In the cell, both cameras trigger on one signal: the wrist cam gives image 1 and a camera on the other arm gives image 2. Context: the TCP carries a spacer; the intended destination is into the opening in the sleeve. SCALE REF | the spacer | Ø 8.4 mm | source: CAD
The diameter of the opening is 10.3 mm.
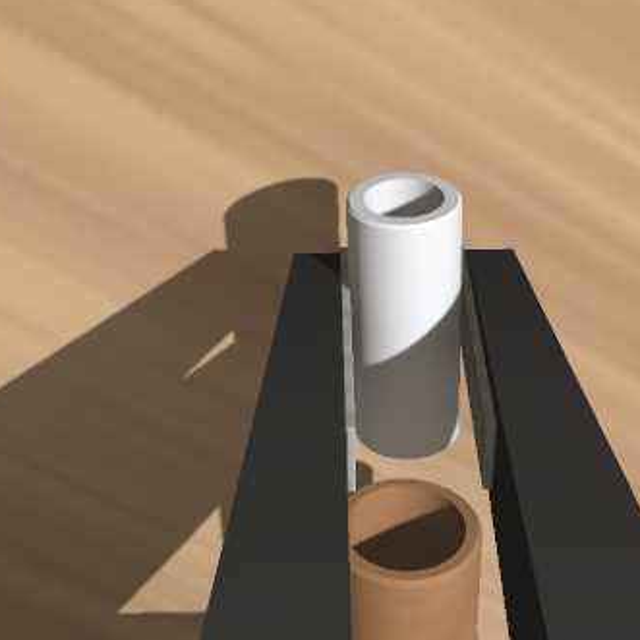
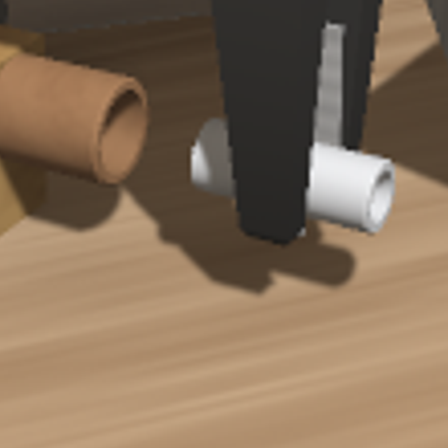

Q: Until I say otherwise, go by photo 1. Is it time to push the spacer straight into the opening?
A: Yes. It's lined up and straight, so push it straight in.
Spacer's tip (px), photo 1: (406, 425)
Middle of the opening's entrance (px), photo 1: (405, 526)
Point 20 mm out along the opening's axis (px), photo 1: (408, 335)
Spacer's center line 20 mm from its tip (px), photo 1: (403, 207)
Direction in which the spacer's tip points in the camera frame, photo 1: [0.06, 0.85, 0.53]
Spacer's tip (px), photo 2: (207, 153)
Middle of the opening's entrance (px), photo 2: (122, 132)
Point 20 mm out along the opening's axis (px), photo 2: (280, 170)
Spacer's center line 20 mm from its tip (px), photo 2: (374, 195)
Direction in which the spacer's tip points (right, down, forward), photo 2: [-0.81, -0.17, 0.56]
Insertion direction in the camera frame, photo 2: [-0.80, -0.16, 0.58]
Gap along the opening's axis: 1.10 cm
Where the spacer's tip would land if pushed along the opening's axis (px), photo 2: (122, 133)
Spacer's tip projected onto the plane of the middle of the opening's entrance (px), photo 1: (405, 526)
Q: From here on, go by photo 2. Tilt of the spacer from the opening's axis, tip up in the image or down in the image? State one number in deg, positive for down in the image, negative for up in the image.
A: 0
